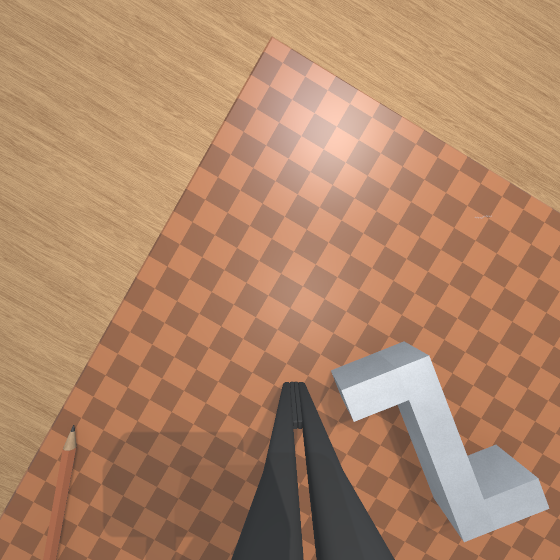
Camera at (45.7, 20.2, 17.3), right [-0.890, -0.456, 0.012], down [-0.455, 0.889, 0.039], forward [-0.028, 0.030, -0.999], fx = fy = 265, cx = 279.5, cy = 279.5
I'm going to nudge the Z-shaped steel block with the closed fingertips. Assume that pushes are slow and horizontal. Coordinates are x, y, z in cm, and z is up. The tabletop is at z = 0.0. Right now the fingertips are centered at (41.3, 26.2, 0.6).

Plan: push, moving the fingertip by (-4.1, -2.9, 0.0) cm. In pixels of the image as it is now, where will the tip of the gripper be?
(371, 373)

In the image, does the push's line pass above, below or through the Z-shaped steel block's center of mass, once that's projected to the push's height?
Above it

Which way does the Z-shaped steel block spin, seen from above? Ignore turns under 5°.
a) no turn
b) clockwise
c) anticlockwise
b

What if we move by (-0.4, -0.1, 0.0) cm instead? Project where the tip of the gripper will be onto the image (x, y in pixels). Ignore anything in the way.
(299, 386)
